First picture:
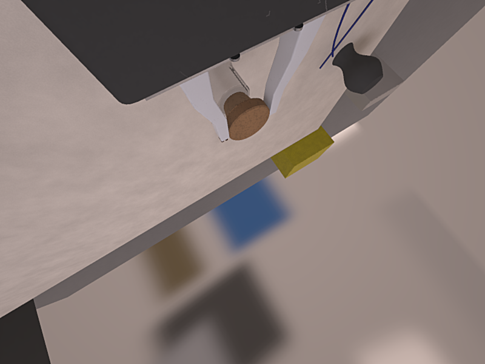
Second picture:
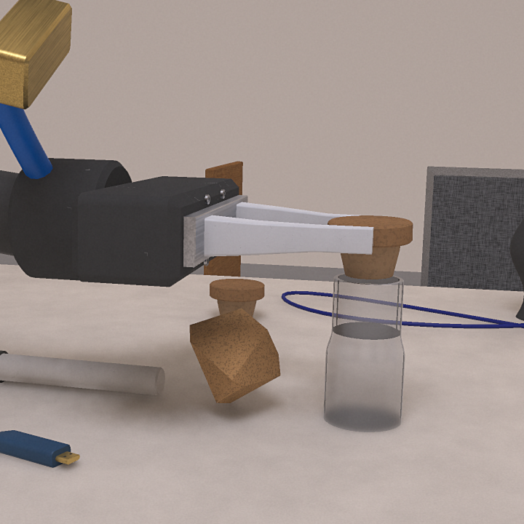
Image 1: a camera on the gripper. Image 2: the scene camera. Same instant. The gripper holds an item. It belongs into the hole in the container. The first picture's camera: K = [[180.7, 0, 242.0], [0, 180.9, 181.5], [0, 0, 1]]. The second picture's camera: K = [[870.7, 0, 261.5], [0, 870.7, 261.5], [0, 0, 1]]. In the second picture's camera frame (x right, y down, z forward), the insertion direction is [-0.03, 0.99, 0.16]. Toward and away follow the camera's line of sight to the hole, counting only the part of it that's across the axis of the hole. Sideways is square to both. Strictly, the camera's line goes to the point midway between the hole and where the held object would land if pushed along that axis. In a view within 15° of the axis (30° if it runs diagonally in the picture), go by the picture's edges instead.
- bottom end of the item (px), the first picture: (235, 102)
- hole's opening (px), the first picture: (234, 101)
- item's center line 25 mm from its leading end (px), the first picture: (248, 123)
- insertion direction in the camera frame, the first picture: [-0.52, -0.82, 0.22]
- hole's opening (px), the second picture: (368, 278)
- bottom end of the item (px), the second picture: (369, 274)
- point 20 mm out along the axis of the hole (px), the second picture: (370, 238)
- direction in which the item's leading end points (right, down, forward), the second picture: [0.00, 0.98, 0.19]
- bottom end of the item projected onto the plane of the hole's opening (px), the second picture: (368, 278)
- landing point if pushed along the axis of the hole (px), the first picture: (234, 101)
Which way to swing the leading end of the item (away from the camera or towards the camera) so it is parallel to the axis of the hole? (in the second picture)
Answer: towards
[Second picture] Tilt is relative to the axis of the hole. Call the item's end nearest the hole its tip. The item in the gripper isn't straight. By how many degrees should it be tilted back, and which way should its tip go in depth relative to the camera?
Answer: 2°, tip toward the camera
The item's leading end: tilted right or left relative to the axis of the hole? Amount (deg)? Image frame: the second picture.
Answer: right, 1°
